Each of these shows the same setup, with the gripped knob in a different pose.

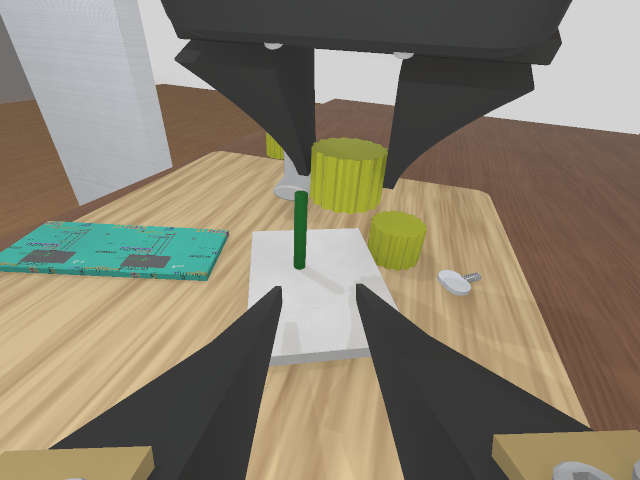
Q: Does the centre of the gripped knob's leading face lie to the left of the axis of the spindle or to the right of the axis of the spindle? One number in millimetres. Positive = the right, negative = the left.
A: +21.2

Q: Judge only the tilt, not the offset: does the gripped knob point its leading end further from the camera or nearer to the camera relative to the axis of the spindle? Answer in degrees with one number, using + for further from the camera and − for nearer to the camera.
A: 0
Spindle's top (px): [301, 192]
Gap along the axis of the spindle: 0.1 mm

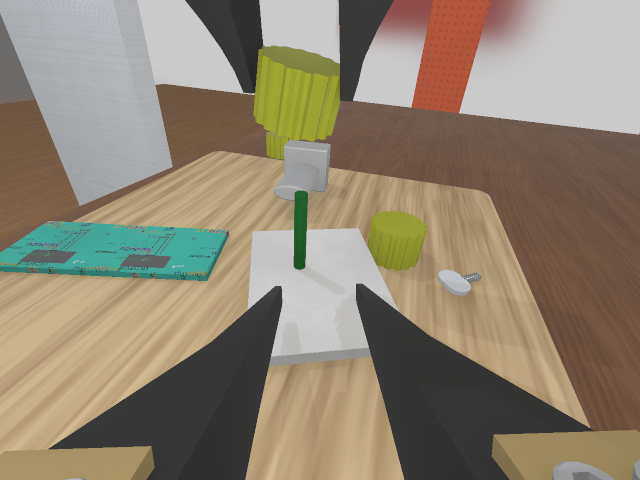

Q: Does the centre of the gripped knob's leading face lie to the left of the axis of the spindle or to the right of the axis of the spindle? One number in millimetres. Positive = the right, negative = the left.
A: -3.8

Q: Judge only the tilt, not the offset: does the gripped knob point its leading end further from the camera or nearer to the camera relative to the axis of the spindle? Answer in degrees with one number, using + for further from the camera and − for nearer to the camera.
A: +9
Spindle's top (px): [301, 192]
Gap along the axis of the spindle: 33.1 mm

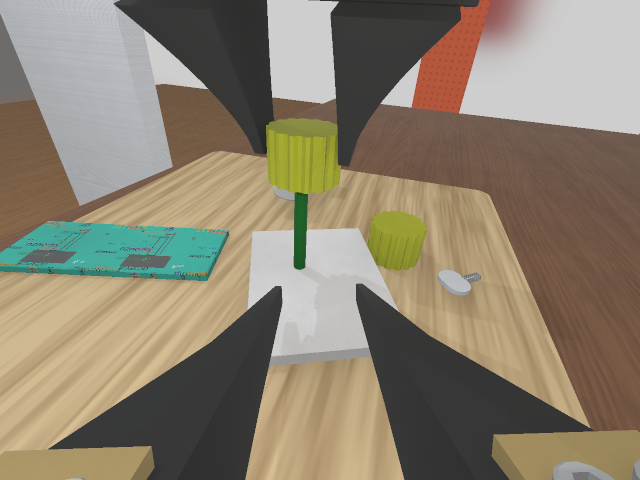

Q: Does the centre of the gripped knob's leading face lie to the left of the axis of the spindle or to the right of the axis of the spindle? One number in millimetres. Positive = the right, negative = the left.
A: +1.2

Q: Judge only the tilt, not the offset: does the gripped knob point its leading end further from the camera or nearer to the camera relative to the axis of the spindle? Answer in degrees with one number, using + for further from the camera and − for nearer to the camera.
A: 0
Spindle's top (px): [301, 192]
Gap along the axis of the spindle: 7.4 mm

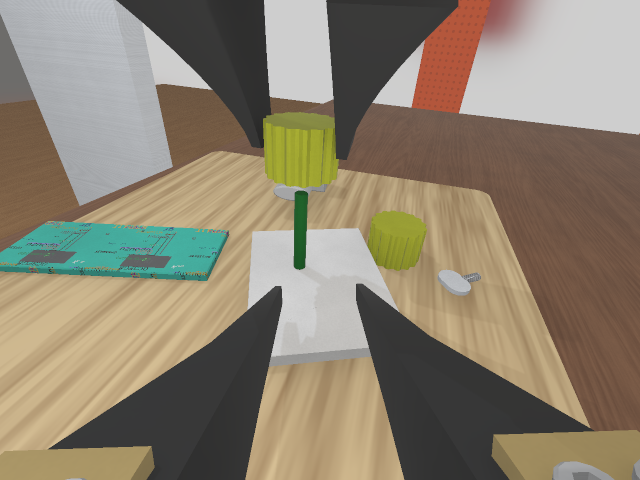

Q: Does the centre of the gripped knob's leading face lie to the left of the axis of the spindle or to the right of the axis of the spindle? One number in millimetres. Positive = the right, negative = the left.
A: 0.0

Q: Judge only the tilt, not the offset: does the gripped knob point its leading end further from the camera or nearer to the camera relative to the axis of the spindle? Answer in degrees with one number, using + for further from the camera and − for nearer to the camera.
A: 0
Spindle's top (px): [301, 192]
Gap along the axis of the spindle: 9.9 mm
